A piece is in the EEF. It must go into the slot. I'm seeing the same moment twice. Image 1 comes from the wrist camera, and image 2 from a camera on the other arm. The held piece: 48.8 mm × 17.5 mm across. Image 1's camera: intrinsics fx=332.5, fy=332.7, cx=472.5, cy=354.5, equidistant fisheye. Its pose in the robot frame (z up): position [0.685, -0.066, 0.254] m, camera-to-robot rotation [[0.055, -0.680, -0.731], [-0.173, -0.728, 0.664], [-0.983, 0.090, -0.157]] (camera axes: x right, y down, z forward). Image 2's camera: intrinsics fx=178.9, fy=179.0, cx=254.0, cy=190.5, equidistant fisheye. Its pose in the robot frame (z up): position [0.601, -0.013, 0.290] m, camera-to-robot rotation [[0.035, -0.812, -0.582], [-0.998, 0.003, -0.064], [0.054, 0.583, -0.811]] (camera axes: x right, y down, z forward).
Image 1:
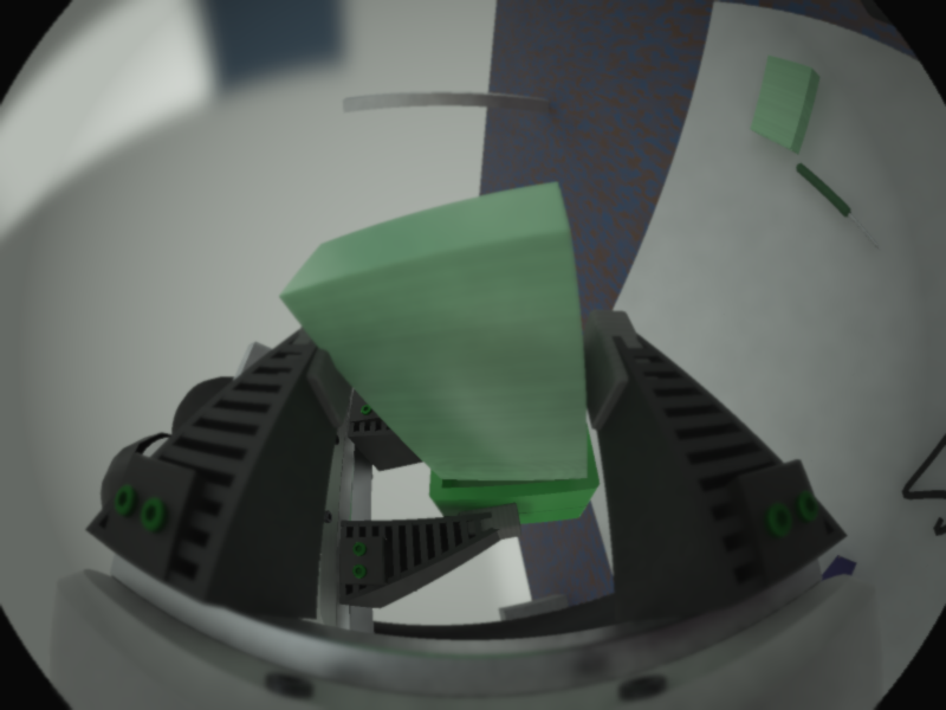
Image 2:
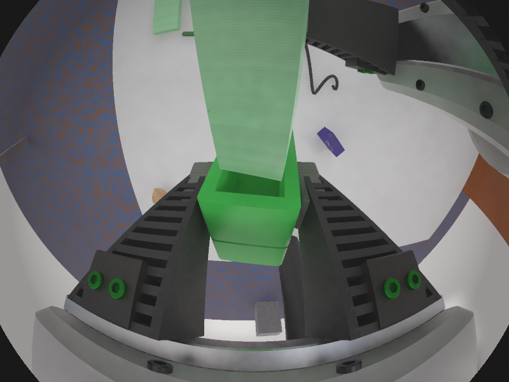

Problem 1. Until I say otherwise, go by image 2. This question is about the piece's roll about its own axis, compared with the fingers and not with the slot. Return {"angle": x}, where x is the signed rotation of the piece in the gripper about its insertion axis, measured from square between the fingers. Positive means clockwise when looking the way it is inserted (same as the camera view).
{"angle": 8}
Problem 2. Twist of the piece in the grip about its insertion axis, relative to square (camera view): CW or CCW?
CW
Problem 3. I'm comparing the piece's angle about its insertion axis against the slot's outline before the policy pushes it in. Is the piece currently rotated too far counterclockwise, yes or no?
No.
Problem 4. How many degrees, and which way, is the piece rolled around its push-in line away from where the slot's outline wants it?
8° clockwise.
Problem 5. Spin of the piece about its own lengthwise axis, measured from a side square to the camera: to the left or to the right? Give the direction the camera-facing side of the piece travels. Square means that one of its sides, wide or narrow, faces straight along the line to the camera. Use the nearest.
Left
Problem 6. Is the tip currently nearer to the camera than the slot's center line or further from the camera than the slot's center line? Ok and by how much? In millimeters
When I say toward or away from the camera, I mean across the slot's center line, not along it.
Nearer, 0.3 mm
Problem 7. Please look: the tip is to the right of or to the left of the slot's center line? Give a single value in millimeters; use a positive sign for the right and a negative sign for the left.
3.5
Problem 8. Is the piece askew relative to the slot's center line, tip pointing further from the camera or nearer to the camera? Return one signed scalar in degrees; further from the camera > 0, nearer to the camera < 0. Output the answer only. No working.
11
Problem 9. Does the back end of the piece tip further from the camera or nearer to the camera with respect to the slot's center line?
Nearer
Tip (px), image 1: (512, 456)
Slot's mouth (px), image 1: (512, 459)
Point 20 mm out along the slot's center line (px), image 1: (512, 432)
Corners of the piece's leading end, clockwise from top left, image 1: (449, 435), (585, 429), (587, 478), (441, 479)
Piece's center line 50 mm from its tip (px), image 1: (467, 360)
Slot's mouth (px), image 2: (258, 147)
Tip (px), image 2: (268, 125)
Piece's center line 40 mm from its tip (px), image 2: (272, 8)
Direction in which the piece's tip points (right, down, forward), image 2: [0.01, 0.57, 0.82]
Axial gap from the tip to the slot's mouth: 9.8 mm
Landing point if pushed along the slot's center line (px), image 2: (267, 148)
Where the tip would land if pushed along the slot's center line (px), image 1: (513, 468)
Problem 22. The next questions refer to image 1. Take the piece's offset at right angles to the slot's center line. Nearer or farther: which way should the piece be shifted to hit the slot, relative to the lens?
Farther
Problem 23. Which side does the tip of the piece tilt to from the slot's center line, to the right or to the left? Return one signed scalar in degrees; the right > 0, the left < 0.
11
